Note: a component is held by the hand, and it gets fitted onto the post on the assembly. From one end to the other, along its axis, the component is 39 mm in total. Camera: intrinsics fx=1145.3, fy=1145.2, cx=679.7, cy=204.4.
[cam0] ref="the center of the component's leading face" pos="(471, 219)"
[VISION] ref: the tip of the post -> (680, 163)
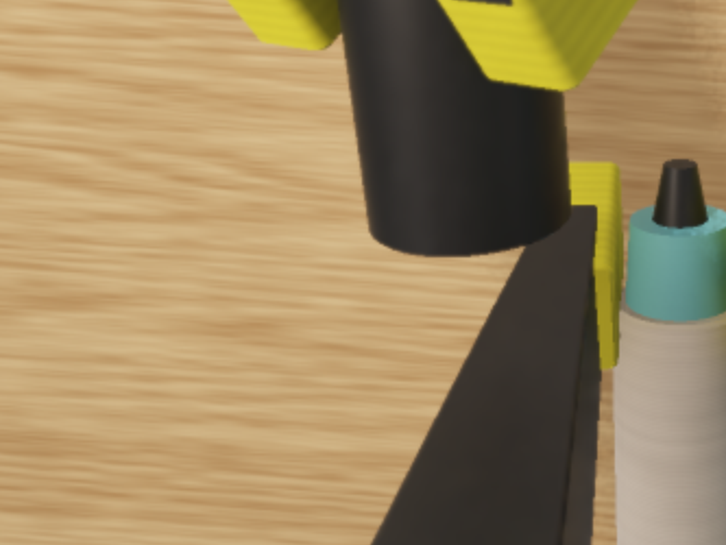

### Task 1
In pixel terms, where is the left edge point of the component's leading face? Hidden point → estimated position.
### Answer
(370, 224)
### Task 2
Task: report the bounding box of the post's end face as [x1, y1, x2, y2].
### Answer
[663, 158, 697, 168]
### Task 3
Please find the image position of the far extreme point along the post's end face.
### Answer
(678, 158)
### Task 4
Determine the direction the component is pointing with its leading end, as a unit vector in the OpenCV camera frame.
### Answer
[0.03, 0.93, 0.36]
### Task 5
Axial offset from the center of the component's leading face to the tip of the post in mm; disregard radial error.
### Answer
5.8 mm
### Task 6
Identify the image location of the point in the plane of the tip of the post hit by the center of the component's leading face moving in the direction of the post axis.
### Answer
(475, 275)
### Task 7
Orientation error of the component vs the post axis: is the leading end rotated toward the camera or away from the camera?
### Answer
Away
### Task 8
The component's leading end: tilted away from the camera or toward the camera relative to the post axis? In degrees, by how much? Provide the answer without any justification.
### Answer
Away, 2°
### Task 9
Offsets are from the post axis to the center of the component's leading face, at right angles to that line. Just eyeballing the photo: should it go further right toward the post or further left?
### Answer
It should go further right.
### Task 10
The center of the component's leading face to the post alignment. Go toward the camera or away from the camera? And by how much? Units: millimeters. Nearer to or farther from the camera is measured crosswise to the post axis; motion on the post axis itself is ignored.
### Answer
Away, 36.2 mm
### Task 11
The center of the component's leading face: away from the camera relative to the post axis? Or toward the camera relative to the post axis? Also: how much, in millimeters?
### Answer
Toward, 36.2 mm
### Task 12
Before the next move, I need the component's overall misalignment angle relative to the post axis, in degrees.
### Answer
3°
